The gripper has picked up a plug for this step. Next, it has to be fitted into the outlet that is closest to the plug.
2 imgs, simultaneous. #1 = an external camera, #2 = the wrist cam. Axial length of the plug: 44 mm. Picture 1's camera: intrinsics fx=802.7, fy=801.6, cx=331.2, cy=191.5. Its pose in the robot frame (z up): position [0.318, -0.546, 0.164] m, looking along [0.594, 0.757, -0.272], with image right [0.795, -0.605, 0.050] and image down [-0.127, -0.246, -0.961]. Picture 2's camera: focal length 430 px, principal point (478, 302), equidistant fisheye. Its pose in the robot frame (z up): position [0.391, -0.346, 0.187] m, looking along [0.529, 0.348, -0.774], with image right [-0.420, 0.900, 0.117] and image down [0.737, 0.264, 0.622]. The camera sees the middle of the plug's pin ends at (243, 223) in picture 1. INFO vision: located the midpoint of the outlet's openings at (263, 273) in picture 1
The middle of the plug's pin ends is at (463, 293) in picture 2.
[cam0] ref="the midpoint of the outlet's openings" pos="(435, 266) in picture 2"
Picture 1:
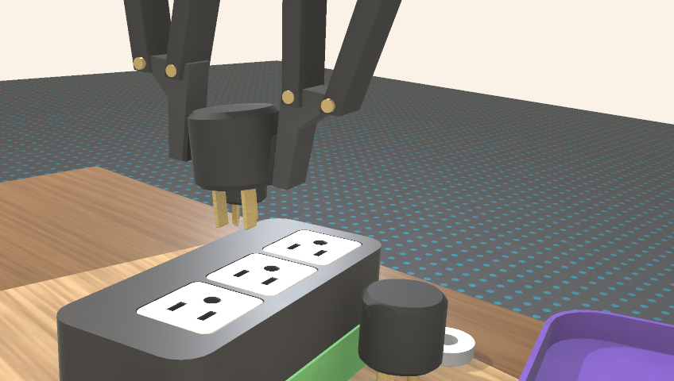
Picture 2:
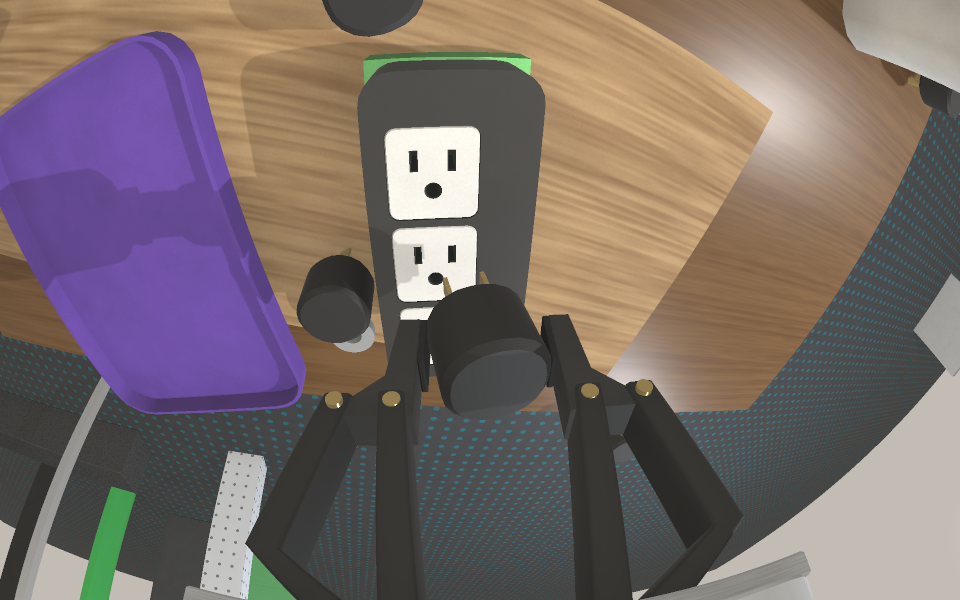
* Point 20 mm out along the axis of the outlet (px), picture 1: (264, 222)
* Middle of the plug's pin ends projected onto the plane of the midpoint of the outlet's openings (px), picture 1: (242, 267)
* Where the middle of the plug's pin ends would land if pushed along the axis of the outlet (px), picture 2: (459, 265)
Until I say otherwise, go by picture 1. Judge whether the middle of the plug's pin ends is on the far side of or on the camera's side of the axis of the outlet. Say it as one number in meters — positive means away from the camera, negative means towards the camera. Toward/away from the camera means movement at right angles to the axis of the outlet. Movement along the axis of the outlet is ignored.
0.0052
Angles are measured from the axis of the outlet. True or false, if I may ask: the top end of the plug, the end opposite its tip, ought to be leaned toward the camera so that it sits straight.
True
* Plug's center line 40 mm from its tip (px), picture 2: (495, 377)
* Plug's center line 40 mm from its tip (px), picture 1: (234, 118)
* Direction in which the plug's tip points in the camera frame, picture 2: [-0.25, -0.61, 0.75]
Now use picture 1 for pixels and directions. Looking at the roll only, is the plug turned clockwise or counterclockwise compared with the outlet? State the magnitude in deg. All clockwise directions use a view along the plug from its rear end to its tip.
Counterclockwise, 2°
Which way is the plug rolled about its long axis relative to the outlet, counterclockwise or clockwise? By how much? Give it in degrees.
Counterclockwise, 2°
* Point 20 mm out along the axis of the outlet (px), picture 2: (437, 298)
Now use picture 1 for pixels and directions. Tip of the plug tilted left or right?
Right
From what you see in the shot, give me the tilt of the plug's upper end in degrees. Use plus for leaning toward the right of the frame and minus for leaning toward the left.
-6°
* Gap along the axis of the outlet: 0.0178 m
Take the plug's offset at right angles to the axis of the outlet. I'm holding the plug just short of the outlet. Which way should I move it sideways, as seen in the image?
Right.
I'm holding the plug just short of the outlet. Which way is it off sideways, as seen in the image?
Left.
